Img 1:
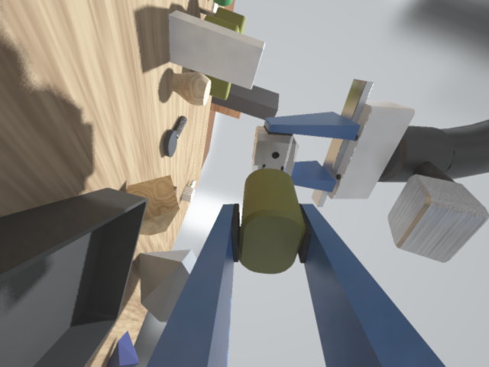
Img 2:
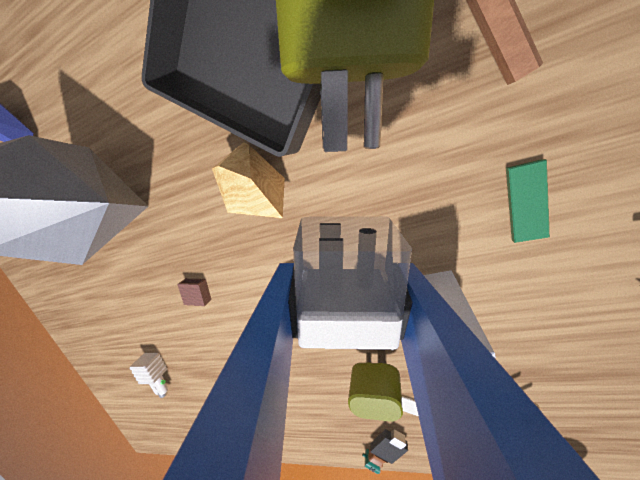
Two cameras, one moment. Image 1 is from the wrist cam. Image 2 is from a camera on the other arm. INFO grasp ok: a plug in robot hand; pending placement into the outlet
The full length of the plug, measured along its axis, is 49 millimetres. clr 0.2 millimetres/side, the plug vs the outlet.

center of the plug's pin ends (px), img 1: [265, 178]
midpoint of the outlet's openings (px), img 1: [274, 163]
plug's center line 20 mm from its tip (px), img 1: [266, 199]
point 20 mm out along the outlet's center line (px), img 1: [276, 178]
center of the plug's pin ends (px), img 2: [351, 149]
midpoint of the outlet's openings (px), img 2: [347, 231]
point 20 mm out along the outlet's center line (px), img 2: [350, 161]
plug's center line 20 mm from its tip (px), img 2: [352, 69]
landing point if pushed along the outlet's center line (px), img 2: [349, 222]
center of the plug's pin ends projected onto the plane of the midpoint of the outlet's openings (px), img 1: [263, 160]

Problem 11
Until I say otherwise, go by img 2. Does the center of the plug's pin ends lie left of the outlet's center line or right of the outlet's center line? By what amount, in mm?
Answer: 0.3 mm right

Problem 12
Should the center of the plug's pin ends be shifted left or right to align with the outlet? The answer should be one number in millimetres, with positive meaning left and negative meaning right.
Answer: 0.3

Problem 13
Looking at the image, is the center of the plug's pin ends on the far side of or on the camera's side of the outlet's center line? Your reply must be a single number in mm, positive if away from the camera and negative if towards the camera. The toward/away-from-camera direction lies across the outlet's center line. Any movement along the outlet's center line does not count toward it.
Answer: 7.5

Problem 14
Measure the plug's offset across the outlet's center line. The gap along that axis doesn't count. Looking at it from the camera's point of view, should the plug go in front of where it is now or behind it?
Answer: front

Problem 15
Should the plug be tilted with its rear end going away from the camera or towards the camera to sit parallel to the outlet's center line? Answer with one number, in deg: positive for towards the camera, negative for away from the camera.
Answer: 1

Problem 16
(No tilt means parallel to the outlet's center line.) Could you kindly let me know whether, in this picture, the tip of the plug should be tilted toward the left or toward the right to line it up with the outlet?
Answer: The tip should be tilted toward the left.

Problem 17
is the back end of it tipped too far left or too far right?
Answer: left
